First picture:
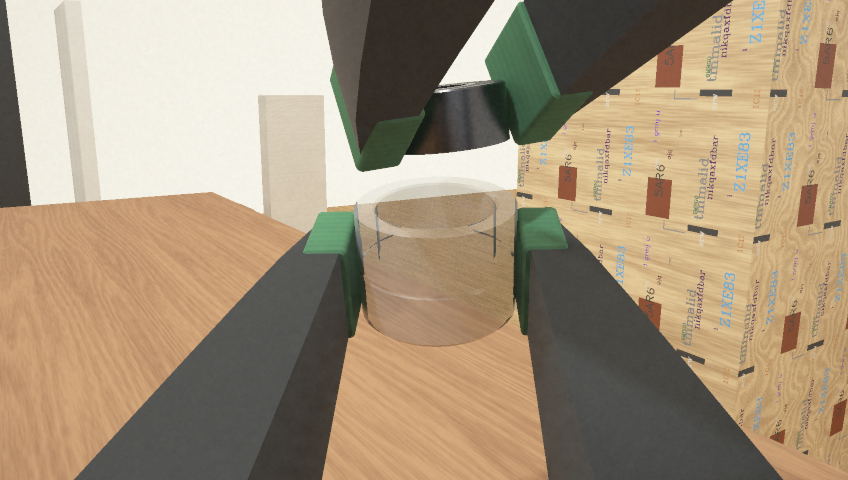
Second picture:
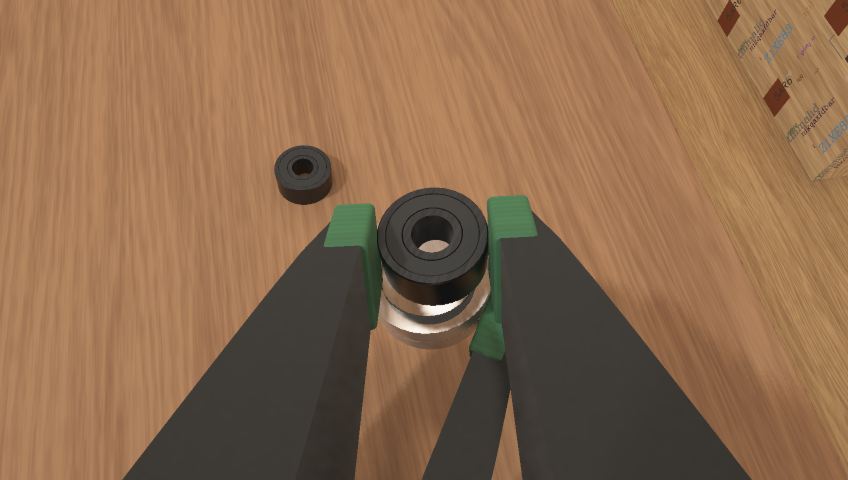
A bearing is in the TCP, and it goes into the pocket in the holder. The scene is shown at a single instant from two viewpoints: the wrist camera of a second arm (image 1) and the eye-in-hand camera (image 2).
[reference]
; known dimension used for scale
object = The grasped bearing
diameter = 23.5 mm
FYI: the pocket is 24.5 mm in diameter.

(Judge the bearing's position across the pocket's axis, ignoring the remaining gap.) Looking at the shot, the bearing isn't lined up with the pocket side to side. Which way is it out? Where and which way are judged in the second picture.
Right

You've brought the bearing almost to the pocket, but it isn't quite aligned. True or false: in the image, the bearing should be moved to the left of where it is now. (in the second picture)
True

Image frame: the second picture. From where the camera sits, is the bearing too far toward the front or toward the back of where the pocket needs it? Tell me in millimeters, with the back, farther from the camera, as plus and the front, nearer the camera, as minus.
-2.2 mm

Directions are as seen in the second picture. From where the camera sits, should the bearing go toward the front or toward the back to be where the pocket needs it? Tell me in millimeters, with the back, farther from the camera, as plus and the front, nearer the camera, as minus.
+2.2 mm

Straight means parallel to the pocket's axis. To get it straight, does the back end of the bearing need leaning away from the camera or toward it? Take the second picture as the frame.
Toward the camera

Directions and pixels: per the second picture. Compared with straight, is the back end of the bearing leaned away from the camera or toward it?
Away from the camera
